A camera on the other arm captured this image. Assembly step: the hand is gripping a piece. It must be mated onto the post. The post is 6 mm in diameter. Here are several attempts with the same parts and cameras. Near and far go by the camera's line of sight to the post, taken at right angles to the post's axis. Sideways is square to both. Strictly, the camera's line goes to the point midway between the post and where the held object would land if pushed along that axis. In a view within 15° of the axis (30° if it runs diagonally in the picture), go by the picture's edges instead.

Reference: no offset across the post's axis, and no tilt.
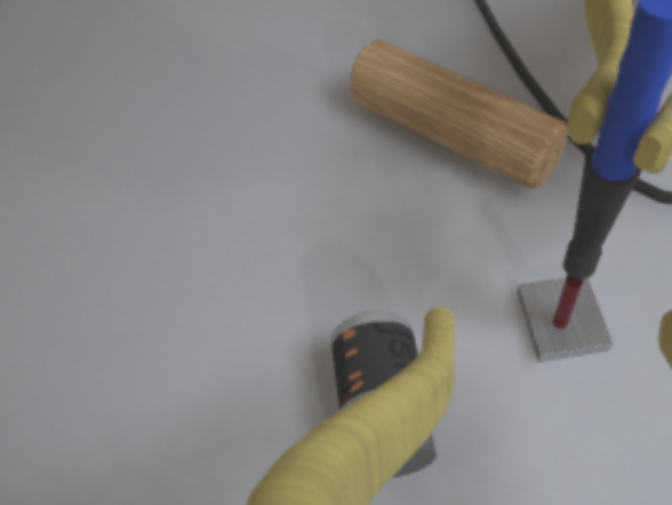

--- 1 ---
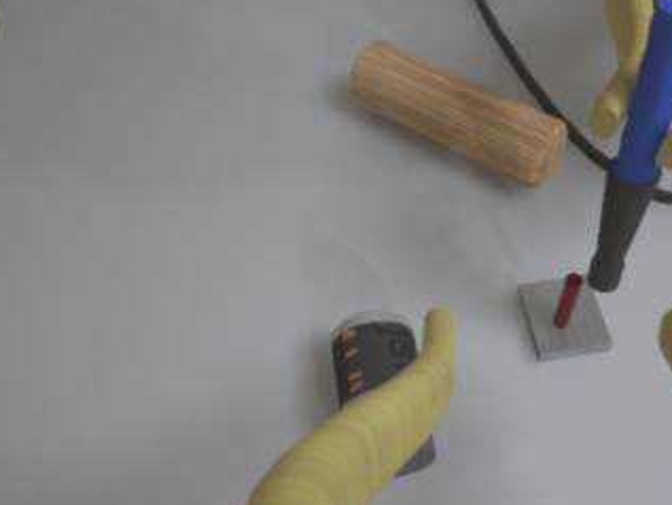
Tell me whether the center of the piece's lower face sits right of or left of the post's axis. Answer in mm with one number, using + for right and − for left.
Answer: 8.7
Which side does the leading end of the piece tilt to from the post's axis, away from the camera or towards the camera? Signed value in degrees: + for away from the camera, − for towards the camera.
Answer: -7
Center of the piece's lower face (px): (602, 281)
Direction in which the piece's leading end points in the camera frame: [0.00, 0.63, 0.78]
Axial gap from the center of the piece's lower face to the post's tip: 1.6 mm

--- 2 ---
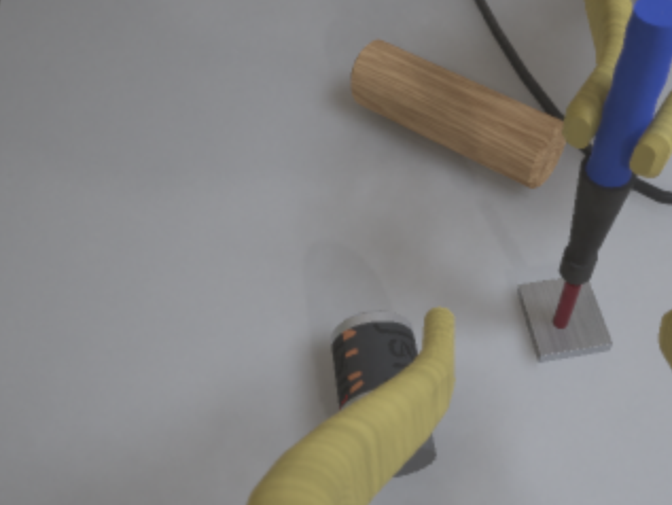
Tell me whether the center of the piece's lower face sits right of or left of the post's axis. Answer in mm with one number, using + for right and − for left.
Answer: -0.6
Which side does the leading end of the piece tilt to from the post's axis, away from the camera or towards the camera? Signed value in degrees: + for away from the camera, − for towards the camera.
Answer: 0
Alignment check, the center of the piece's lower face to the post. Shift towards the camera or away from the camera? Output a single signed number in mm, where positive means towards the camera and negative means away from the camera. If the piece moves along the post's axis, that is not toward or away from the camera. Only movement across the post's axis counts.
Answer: -2.4
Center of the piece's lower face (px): (575, 271)
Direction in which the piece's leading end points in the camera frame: [-0.02, 0.51, 0.86]
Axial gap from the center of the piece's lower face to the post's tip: 7.4 mm

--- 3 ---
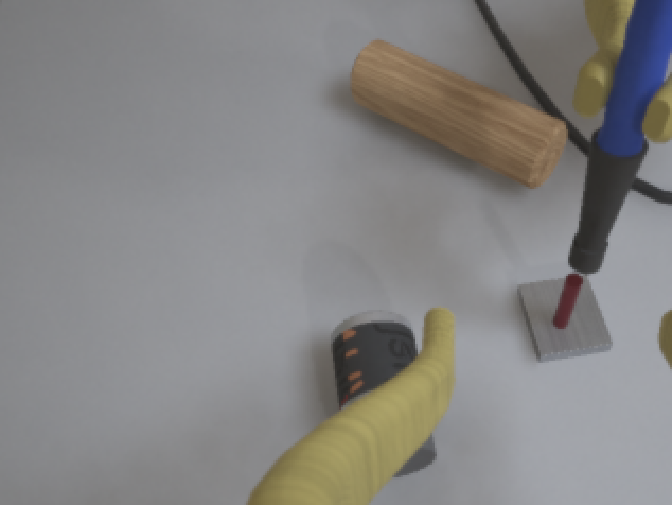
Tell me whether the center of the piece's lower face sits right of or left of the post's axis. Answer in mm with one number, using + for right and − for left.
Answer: 1.2
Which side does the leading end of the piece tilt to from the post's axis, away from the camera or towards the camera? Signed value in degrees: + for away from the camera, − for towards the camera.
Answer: -7
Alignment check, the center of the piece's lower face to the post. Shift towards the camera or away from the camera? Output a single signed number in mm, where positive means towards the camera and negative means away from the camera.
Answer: -1.1
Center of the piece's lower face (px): (584, 262)
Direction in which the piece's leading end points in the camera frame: [-0.03, 0.61, 0.79]
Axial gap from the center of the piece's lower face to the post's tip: 11.6 mm

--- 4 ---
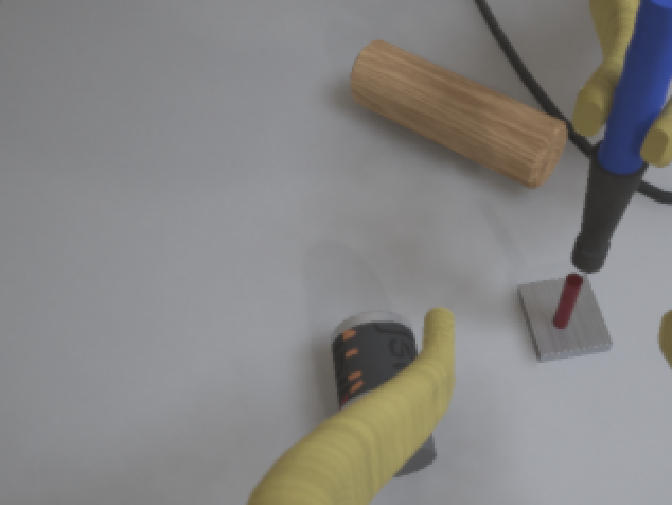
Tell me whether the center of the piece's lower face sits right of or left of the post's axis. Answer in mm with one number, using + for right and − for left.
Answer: 1.8
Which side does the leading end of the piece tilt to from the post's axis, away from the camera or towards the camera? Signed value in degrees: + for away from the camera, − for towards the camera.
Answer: 1
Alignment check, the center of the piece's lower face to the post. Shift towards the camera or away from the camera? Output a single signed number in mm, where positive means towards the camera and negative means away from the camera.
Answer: 1.1
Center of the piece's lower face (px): (587, 260)
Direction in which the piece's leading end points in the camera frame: [0.01, 0.50, 0.87]
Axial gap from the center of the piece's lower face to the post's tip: 10.4 mm

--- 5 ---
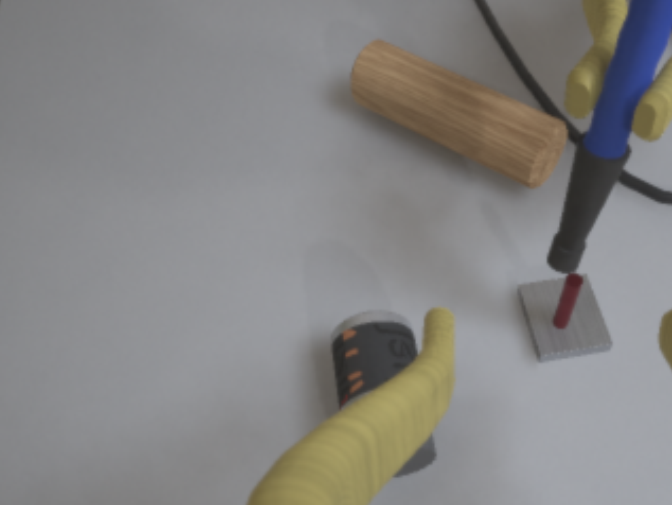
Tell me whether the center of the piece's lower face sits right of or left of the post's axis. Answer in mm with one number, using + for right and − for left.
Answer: -5.5
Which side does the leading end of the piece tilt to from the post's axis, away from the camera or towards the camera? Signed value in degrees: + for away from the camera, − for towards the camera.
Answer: -10
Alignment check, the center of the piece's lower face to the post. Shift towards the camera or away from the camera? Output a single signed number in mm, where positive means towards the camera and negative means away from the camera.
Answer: 1.2
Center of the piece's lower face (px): (562, 262)
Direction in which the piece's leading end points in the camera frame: [-0.12, 0.63, 0.77]
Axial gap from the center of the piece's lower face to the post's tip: 5.7 mm

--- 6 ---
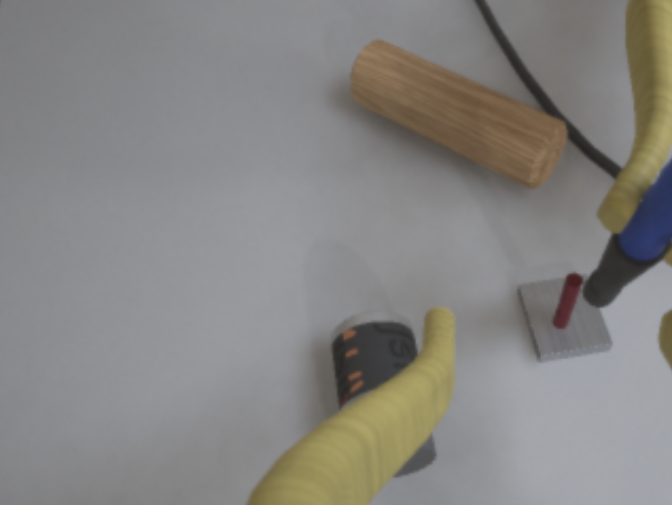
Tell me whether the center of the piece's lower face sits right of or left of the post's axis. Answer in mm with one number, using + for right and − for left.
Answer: 8.6
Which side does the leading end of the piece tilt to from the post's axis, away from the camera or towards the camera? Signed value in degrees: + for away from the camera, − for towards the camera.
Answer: 15
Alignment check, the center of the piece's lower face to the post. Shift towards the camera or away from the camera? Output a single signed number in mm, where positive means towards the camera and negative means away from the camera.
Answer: -4.3
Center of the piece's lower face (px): (598, 292)
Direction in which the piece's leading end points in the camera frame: [-0.01, 0.25, 0.97]
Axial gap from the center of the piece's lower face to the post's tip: 3.8 mm

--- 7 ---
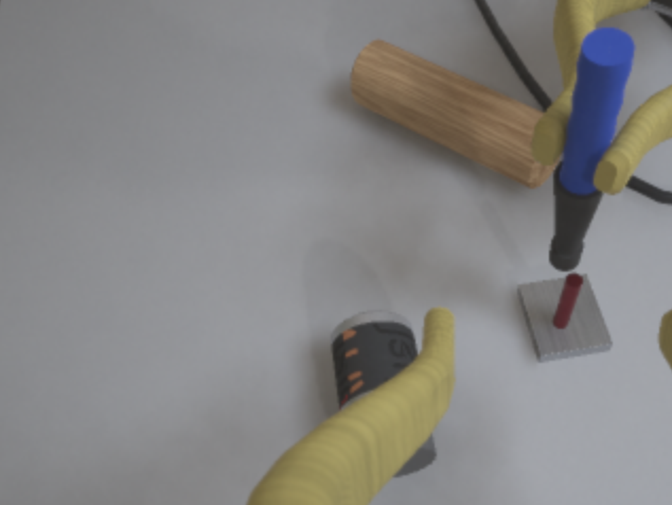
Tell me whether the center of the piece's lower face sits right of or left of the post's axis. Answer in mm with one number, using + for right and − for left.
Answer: -5.4
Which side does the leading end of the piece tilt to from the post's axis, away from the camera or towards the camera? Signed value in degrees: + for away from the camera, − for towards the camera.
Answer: 9
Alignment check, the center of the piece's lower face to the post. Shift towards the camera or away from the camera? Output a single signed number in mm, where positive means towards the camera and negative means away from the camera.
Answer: 6.8
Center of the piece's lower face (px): (564, 258)
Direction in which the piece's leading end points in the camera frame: [0.07, 0.39, 0.92]
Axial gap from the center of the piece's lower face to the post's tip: 1.2 mm
